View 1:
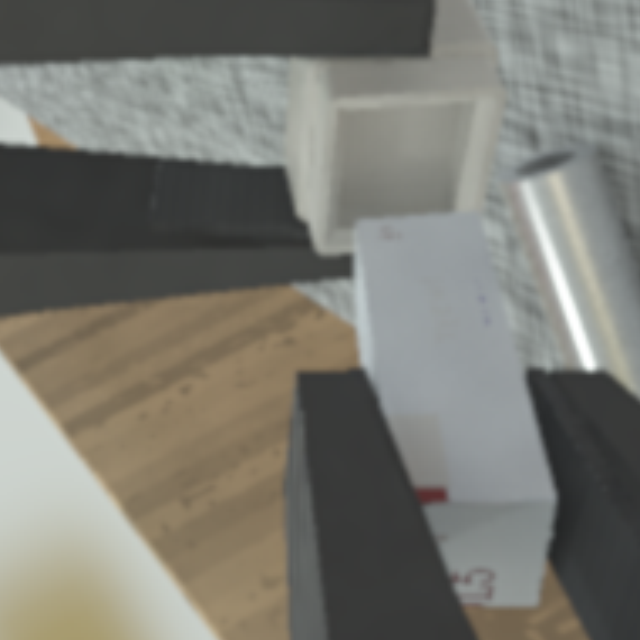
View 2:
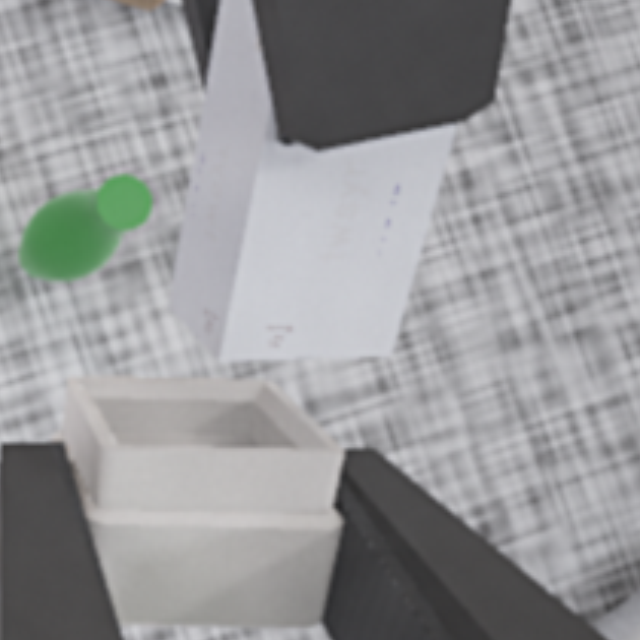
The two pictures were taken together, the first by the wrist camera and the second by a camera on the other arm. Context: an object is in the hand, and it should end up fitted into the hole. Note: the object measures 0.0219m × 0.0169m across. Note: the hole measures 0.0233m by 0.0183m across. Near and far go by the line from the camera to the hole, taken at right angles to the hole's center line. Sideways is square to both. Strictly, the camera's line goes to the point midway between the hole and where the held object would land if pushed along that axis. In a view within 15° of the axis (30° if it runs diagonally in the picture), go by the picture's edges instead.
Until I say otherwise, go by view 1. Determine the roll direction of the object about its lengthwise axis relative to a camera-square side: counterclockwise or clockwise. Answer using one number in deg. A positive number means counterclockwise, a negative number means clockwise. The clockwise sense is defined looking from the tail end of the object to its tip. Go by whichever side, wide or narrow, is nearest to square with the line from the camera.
-8.6
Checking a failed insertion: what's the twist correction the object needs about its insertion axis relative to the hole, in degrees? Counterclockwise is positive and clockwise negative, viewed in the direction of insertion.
-5.7°
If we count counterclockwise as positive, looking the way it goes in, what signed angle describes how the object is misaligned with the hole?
5.7°
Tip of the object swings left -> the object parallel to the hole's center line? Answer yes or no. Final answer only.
yes
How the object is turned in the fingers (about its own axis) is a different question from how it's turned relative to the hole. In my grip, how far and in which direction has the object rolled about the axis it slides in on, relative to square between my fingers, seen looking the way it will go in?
10.0° counterclockwise
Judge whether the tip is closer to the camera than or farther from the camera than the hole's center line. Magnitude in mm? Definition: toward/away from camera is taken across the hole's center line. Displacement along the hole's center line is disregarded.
farther, 8.0 mm
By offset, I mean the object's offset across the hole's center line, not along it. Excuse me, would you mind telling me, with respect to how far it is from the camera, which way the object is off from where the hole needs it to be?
Too far from the camera
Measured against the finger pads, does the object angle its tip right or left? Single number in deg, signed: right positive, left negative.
5.3
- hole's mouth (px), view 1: (405, 176)
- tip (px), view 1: (414, 270)
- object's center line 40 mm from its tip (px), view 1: (457, 493)
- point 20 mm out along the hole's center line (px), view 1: (437, 265)
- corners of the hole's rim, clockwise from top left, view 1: (350, 117), (480, 107), (456, 230), (337, 237)
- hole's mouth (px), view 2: (194, 411)
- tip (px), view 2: (273, 331)
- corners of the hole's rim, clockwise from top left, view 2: (93, 385), (256, 387), (309, 442), (124, 438)
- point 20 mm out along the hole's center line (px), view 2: (215, 269)
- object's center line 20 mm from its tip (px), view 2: (307, 182)
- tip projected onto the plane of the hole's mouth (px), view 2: (259, 413)
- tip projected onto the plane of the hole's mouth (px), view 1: (397, 219)
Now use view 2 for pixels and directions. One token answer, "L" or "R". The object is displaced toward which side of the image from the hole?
R
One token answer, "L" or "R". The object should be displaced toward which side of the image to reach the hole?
L
